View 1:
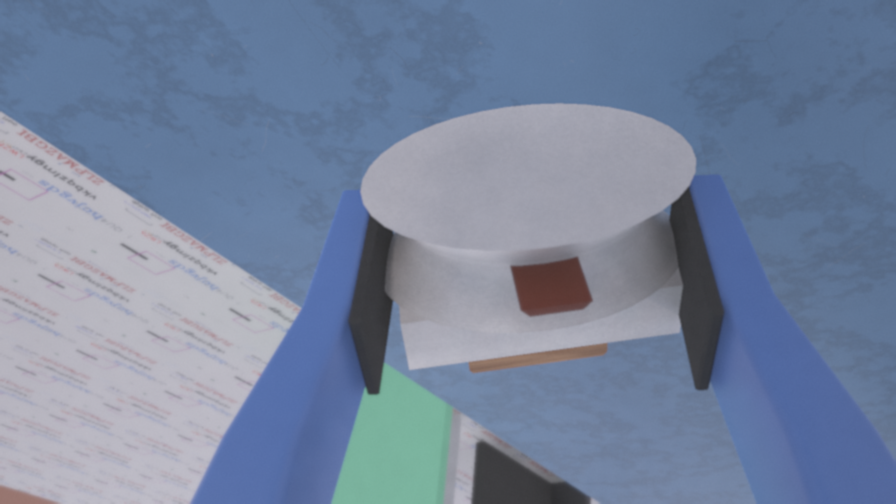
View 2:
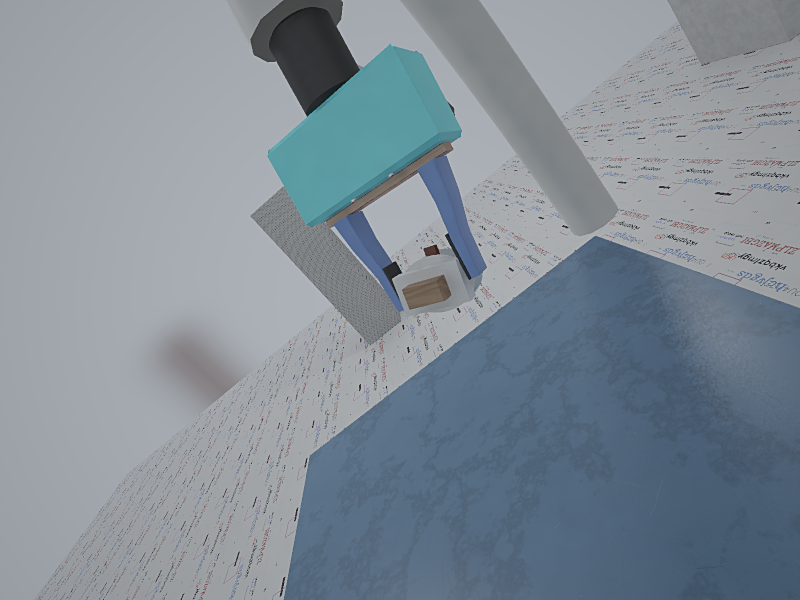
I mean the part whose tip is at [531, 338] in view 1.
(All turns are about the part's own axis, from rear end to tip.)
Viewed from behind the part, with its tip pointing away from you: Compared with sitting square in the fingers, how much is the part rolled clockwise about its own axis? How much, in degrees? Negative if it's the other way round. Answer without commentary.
-9
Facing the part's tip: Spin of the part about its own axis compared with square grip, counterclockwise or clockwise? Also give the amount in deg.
Clockwise, 9°
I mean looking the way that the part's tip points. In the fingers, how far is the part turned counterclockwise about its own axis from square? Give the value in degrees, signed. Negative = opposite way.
9
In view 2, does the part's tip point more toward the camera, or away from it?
Toward
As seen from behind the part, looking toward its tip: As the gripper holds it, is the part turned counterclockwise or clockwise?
Counterclockwise
